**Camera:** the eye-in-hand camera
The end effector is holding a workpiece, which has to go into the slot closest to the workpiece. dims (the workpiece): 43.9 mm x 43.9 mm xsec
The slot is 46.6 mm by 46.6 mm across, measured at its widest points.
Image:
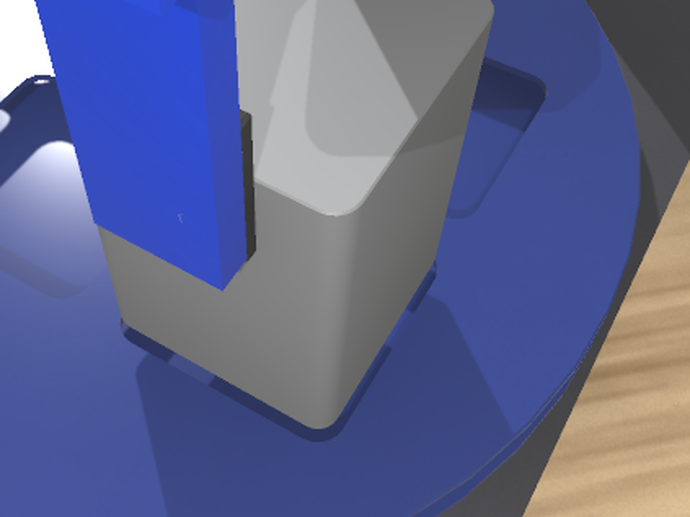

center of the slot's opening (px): (282, 294)
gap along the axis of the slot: 7.0 mm
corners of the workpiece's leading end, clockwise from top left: (244, 154), (442, 248), (326, 437), (112, 317)
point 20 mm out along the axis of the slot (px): (281, 231)
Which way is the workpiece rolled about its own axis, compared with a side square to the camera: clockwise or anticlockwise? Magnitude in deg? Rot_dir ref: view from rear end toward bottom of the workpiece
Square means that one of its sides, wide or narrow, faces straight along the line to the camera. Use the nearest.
clockwise, 31 deg
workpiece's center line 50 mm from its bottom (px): (281, 93)
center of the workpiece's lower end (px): (281, 282)
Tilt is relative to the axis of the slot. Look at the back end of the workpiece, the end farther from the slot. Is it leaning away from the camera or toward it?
Toward it
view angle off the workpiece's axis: 32 deg
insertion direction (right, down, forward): [0.00, 0.60, 0.80]
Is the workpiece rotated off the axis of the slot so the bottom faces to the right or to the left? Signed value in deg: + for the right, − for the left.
0
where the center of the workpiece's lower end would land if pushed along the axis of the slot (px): (281, 302)
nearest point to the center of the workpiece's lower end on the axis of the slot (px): (281, 273)
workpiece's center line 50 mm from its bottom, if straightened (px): (280, 86)
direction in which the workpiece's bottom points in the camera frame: [0.00, 0.58, 0.82]
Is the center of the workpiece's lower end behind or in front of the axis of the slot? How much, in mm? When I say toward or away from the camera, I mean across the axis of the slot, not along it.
in front, 1.9 mm
